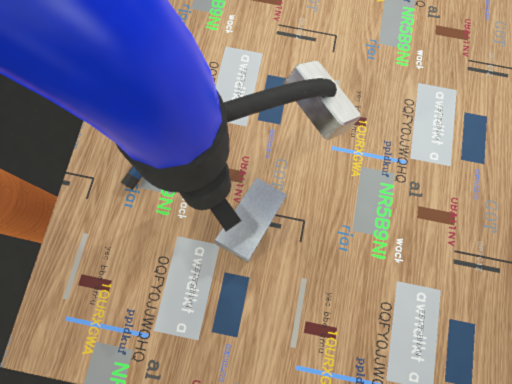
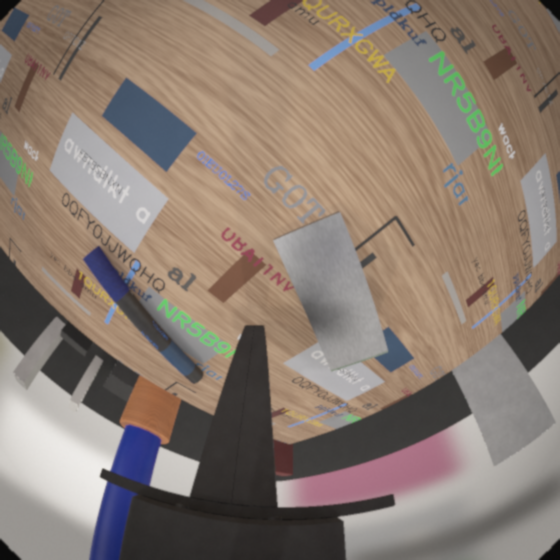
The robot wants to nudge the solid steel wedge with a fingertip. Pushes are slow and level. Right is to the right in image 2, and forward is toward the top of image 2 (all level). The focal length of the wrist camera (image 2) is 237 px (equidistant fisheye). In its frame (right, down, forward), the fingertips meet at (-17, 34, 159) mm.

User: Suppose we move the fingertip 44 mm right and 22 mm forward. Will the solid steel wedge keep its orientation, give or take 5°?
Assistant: No.

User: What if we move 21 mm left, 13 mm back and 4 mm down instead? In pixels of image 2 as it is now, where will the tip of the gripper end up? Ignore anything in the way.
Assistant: (229, 338)

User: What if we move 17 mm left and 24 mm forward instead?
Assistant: (226, 301)
